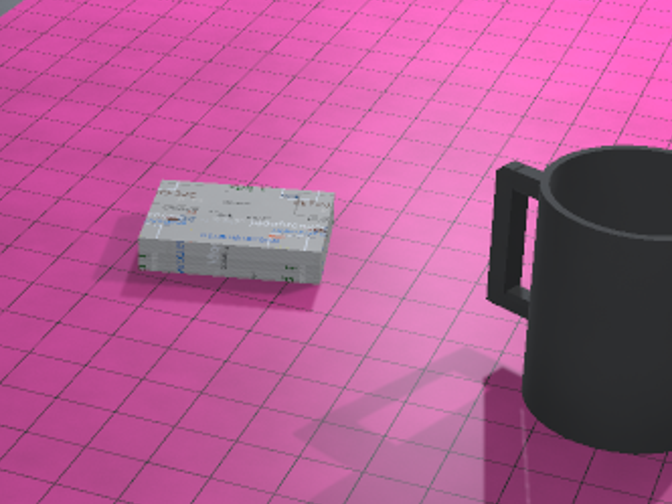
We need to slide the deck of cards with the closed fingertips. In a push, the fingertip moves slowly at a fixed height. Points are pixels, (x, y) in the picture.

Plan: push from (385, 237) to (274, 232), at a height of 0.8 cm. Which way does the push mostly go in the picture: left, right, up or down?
left

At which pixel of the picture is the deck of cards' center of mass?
(238, 230)

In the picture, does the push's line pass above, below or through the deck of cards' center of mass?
Through it

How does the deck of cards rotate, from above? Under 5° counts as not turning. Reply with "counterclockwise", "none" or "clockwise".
none
